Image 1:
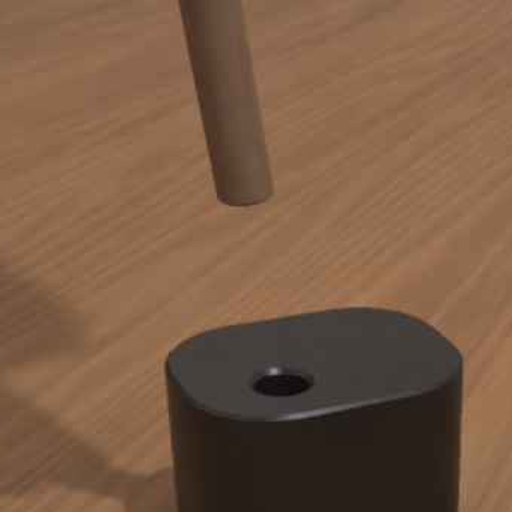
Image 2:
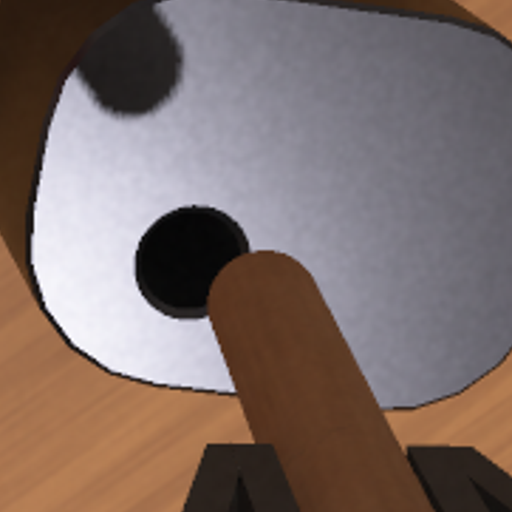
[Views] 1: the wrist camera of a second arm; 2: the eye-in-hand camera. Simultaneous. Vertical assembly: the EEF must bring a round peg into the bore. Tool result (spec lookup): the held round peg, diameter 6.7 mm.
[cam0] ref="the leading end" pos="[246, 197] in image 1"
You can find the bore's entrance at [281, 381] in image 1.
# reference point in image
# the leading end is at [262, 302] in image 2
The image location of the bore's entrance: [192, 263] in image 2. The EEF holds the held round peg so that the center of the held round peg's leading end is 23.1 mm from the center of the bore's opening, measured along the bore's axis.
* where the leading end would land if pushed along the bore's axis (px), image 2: [179, 195]
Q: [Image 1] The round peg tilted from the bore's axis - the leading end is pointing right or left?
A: right
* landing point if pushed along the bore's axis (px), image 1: [255, 369]
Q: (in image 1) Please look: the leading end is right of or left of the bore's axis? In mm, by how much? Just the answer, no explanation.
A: 3 mm left
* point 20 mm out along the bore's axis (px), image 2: [264, 361]
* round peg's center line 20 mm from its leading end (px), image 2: [309, 408]
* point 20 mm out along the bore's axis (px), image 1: [275, 232]
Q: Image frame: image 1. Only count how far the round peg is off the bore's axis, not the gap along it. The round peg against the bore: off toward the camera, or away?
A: away
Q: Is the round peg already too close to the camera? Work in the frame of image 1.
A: No
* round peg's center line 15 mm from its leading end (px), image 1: [223, 73]
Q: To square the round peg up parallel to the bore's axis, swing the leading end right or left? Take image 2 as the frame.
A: left
